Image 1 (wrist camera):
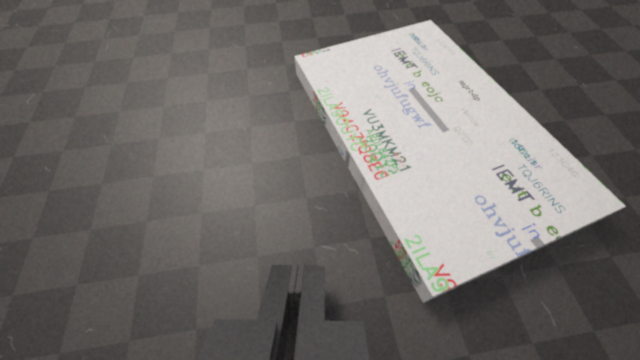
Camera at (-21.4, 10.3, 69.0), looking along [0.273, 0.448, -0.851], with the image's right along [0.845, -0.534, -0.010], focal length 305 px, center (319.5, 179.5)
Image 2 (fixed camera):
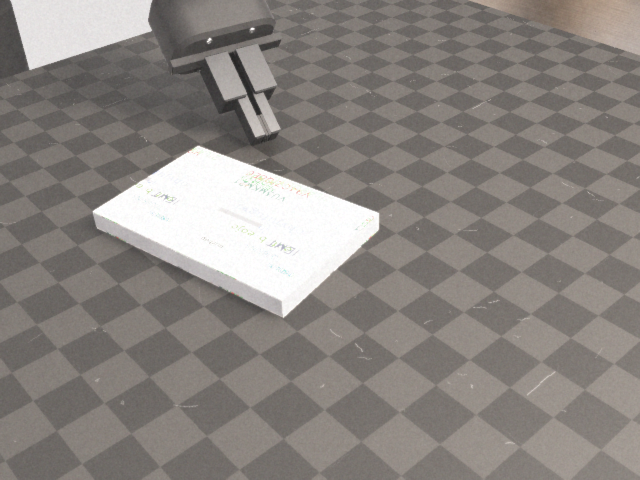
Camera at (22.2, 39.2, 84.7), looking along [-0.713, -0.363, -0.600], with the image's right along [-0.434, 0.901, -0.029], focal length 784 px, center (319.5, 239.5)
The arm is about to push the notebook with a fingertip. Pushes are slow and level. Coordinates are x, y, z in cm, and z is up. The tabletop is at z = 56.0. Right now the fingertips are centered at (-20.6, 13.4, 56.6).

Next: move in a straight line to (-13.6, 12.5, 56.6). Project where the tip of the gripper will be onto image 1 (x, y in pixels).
(442, 210)

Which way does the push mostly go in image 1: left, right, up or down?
right

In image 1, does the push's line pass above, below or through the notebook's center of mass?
Below it

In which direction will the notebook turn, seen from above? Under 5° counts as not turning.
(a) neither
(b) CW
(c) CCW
c

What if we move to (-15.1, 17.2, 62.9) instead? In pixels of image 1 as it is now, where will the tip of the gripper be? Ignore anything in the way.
(371, 39)

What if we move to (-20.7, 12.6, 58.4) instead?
(304, 286)
